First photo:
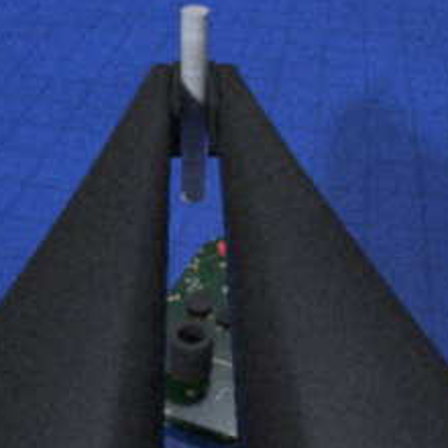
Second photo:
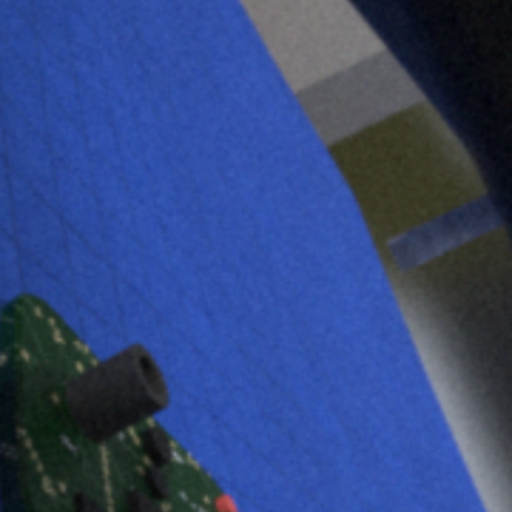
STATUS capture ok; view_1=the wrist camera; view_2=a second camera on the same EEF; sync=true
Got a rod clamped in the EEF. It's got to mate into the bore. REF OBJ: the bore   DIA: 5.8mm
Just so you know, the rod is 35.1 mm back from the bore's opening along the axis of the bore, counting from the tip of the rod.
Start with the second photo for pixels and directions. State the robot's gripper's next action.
Shift the rod 0.8 mm toward the top of the picture and 1.6 mm to the near side. Then push it straight in.
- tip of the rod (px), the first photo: [192, 196]
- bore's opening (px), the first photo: [191, 334]
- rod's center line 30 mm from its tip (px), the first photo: [194, 49]
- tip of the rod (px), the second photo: [395, 256]
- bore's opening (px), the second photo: [151, 375]
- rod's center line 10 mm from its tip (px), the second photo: [467, 222]
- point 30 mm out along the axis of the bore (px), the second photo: [355, 269]
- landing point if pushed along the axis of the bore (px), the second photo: [157, 378]
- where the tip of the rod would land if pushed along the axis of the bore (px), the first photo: [191, 328]
